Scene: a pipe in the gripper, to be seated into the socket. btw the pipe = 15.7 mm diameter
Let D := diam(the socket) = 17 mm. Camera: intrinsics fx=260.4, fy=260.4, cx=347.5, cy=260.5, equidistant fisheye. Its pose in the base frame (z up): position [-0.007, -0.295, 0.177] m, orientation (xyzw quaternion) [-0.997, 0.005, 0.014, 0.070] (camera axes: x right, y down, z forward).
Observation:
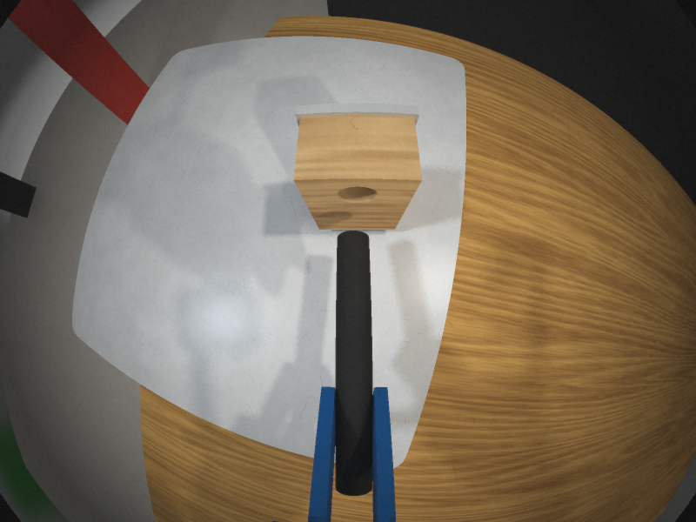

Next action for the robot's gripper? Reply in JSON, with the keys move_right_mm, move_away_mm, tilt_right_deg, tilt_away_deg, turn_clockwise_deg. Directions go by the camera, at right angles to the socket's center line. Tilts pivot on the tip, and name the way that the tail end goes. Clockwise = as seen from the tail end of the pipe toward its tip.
{"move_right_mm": 2.1, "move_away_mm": -18.0, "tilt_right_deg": -1, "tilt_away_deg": 15, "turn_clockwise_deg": 0}
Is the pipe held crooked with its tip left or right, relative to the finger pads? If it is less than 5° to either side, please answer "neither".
neither
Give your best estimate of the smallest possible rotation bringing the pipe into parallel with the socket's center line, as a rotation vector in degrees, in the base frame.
[15, 0, -1]
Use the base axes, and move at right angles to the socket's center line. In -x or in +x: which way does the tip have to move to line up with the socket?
+x
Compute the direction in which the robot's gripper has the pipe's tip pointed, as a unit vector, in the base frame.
[0.00, 0.97, -0.26]
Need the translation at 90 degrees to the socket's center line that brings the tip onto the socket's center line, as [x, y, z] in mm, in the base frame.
[2.1, 0.0, 18.0]
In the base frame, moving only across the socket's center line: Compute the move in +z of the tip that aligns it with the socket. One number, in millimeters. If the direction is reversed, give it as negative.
18.0
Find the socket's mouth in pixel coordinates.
[357, 195]
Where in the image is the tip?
[353, 238]
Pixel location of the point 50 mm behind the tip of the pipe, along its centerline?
[353, 342]
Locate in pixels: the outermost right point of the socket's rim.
[376, 195]
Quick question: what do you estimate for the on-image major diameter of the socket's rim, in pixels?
39 px
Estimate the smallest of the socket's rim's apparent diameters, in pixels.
15 px
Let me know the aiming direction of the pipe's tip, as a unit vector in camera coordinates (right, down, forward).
[0.00, -0.92, 0.39]
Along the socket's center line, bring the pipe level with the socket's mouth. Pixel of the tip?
[353, 208]
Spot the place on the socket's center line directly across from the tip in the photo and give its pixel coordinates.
[357, 228]
